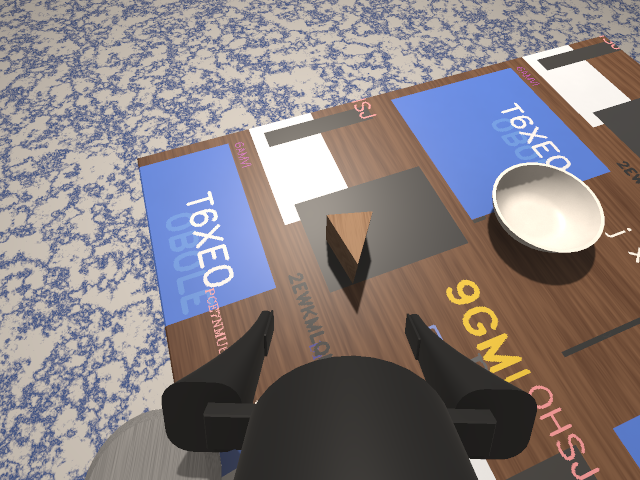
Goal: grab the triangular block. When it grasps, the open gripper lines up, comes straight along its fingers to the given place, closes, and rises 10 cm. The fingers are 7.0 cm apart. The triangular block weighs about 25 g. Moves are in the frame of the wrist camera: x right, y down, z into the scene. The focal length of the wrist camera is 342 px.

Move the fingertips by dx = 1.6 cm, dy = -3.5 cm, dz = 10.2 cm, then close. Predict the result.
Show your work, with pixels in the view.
Open fingertips: (309, 249) and (393, 251)
Their height above the table: 3.6 cm
Way in: clear.
The fingers overlap it by 1.7 cm from their tips.
Width at the pads: 1.6 cm
Once gripped, the pads press on it about 25° from head-on.
Weight: about 25 g
Center of mass: (350, 241)
The pads can hold that.
Answer: It's held firmly, and lifts cleanly.

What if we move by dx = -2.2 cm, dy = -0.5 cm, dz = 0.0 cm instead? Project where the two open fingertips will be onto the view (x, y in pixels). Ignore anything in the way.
(232, 310) and (363, 313)

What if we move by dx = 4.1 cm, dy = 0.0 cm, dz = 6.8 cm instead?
(342, 298) and (438, 300)
